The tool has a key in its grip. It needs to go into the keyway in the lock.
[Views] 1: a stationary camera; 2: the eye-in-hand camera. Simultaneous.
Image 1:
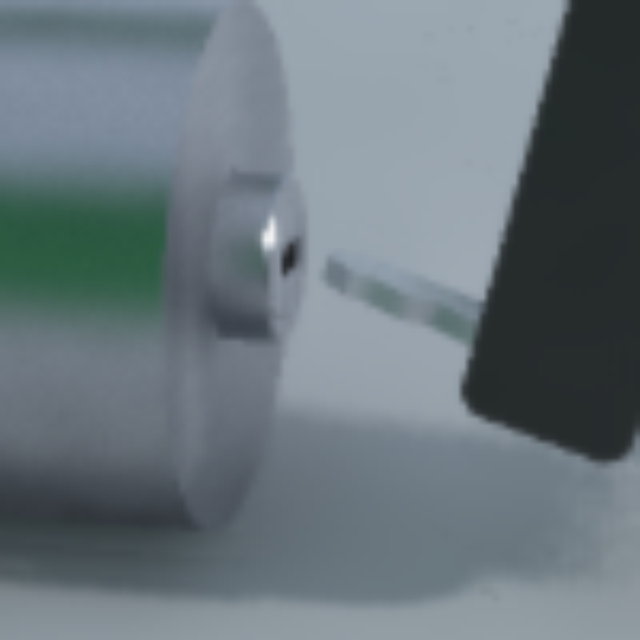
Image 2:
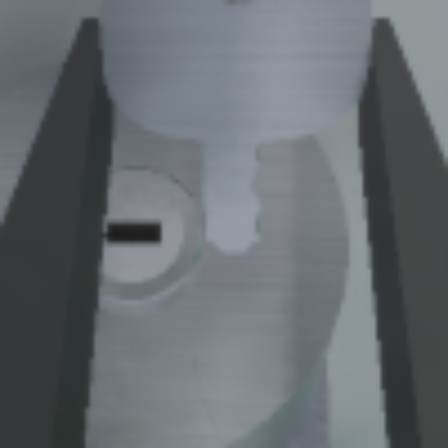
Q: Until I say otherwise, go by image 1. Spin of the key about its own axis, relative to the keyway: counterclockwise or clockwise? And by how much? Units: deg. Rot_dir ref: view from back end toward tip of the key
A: 0.0°

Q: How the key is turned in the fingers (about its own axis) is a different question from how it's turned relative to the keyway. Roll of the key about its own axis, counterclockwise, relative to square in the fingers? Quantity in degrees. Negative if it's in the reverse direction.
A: 0.1

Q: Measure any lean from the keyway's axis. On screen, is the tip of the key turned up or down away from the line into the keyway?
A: up

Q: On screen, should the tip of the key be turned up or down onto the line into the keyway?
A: down

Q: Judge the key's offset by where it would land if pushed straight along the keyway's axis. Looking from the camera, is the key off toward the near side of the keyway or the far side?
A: Near side

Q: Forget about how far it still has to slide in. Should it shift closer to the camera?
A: No

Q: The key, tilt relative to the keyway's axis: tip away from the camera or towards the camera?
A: towards
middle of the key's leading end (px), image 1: [327, 264]
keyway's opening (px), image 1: [288, 259]
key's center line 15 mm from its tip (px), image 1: [462, 319]
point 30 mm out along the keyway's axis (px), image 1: [568, 277]
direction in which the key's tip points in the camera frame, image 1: [-0.90, -0.37, 0.21]
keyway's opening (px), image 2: [133, 232]
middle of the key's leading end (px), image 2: [233, 243]
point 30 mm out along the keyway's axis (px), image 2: [114, 145]
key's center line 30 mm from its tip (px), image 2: [235, 69]
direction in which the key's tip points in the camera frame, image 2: [-0.01, 0.78, 0.63]
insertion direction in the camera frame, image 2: [0.00, 0.52, 0.85]
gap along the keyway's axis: 7.3 mm
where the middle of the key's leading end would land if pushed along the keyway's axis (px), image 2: [233, 261]
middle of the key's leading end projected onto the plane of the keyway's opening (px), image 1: [258, 259]

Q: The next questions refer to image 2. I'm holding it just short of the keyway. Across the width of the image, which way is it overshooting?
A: To the right.

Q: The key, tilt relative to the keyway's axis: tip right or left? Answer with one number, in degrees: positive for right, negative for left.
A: -2.8
